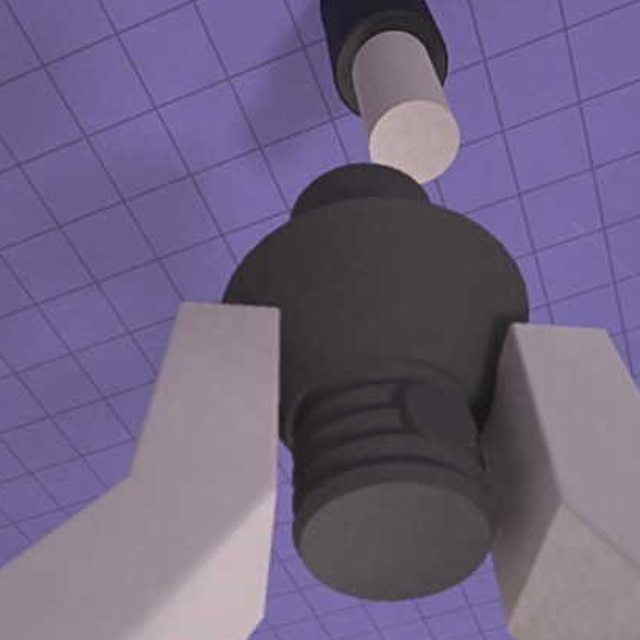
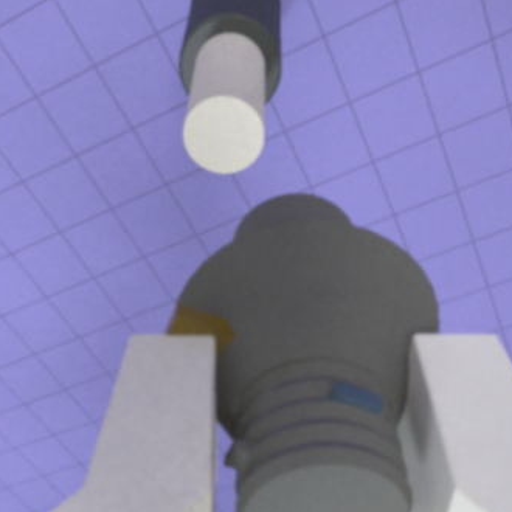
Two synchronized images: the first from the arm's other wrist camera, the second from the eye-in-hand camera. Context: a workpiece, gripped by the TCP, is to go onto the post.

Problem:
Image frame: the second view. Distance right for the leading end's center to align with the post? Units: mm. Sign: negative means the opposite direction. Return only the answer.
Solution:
-11.3

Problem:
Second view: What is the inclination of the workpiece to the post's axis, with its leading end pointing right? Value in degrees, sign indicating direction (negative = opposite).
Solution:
-2

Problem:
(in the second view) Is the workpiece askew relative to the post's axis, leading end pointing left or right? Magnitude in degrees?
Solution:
2 deg left

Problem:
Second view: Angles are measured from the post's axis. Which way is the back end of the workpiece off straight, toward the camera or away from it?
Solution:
Toward the camera, by 2°.

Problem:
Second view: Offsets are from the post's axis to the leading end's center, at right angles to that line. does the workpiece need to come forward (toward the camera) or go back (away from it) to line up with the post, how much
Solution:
forward, 2.5 mm

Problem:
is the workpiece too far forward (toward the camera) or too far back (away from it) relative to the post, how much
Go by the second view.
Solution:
too far back, 2.5 mm
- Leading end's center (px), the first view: (361, 227)
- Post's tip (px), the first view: (414, 143)
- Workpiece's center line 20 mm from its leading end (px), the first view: (372, 330)
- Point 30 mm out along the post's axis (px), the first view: (448, 250)
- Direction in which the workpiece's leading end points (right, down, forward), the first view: [0.00, -0.67, 0.74]
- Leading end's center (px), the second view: (294, 249)
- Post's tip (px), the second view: (223, 136)
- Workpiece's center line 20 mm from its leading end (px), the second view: (303, 336)
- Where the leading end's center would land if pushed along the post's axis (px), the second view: (289, 151)
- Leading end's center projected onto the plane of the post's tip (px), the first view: (342, 123)

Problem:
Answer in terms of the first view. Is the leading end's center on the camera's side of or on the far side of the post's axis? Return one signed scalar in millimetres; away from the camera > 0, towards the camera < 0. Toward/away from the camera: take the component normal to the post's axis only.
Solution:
-6.5

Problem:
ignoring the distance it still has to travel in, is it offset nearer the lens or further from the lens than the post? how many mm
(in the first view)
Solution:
nearer the lens, 6.5 mm
